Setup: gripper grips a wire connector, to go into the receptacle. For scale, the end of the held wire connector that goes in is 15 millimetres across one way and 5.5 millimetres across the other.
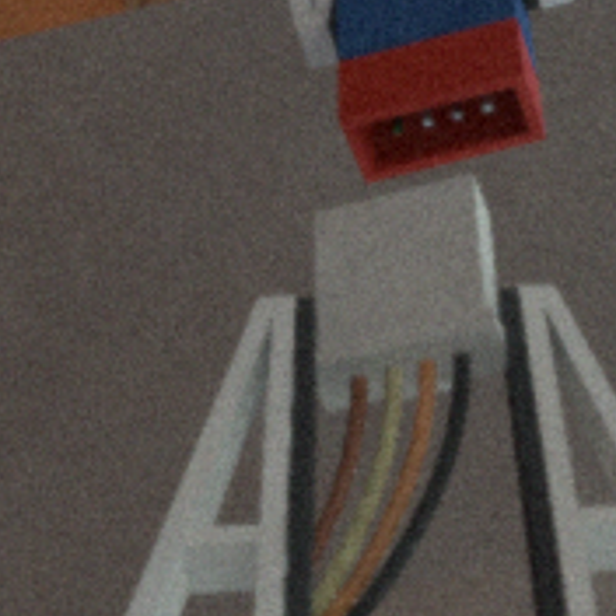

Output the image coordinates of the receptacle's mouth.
(443, 130)
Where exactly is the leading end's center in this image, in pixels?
(402, 210)
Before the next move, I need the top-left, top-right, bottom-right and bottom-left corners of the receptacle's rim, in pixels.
(354, 126), (514, 86), (530, 133), (374, 172)
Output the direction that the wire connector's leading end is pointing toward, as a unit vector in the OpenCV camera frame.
[-0.08, -0.64, 0.77]
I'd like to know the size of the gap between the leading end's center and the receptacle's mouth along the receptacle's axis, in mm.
8.9 mm
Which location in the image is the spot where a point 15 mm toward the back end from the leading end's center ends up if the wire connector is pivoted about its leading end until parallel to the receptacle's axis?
(408, 333)
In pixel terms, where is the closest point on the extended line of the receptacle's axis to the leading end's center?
(448, 194)
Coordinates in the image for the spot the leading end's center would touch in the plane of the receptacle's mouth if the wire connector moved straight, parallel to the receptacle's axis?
(399, 145)
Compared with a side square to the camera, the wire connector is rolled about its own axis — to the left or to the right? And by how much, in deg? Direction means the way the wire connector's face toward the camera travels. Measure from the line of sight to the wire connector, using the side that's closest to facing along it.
Left, 15°
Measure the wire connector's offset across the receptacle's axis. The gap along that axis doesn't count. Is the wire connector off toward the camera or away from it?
away
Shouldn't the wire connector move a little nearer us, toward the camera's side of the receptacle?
Yes
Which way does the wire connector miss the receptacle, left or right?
left
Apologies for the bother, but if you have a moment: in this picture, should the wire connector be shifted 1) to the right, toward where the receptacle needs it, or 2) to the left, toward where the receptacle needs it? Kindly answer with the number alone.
1
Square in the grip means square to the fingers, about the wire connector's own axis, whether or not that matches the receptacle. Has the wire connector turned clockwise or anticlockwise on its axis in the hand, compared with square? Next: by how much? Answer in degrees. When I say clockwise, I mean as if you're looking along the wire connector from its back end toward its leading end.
Anticlockwise, 16°
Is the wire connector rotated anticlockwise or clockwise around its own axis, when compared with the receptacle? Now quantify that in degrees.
0°
